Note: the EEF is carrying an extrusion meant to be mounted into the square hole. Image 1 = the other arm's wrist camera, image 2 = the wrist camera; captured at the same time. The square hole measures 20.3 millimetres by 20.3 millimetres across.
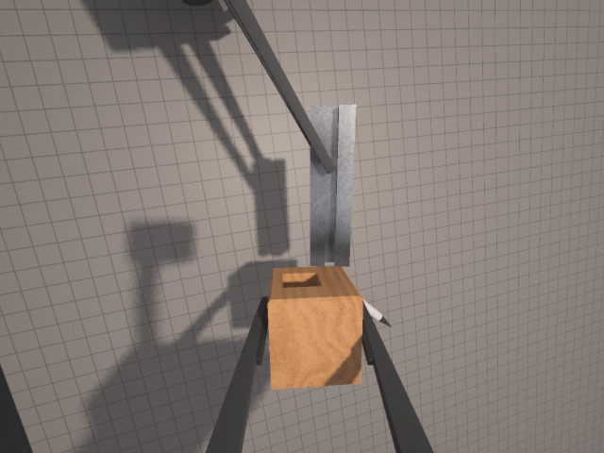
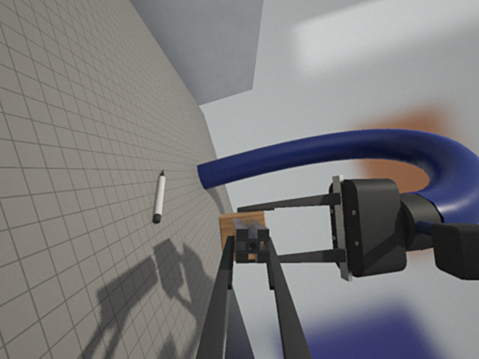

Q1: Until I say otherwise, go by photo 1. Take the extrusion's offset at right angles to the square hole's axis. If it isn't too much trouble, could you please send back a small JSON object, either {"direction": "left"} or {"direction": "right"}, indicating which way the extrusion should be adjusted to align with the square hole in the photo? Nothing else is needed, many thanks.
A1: {"direction": "left"}

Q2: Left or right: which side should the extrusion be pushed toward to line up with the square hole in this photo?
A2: left

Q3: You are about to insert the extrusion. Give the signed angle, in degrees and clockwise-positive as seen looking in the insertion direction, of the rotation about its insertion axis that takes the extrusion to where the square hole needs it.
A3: -6.9°

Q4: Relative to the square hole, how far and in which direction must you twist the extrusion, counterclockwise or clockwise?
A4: Twist it 6.9° counterclockwise.

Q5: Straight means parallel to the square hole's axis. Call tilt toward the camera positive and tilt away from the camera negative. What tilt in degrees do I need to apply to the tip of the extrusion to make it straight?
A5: +4.1°
